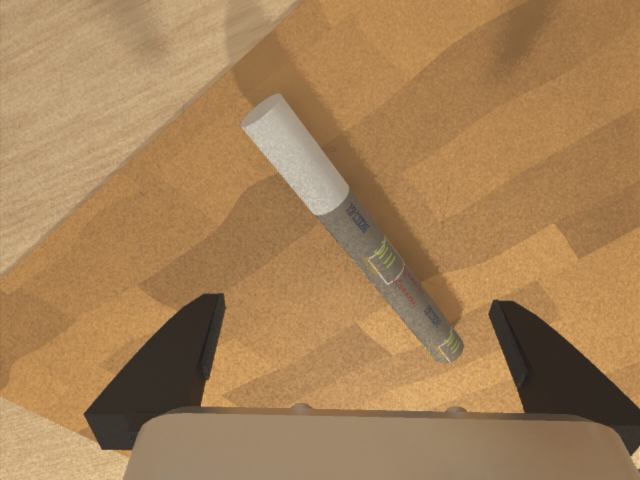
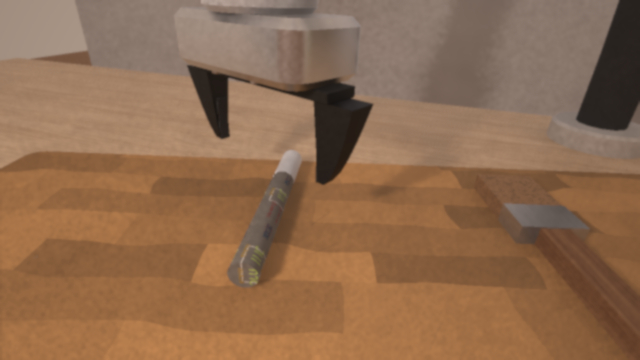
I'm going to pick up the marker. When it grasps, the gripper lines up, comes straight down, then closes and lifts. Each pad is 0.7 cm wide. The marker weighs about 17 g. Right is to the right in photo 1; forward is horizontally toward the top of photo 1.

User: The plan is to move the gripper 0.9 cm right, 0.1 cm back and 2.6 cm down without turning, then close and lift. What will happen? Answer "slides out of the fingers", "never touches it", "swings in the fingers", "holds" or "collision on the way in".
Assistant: slides out of the fingers

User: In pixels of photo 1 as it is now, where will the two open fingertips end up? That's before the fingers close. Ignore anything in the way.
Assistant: (259, 254) and (492, 260)

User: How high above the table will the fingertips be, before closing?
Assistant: 1.2 cm

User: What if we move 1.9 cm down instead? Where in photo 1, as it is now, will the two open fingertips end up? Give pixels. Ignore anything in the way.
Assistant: (233, 264) and (475, 269)

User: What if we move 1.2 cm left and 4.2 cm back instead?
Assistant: (207, 375) and (435, 380)

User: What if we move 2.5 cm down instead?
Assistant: (236, 252) and (471, 258)
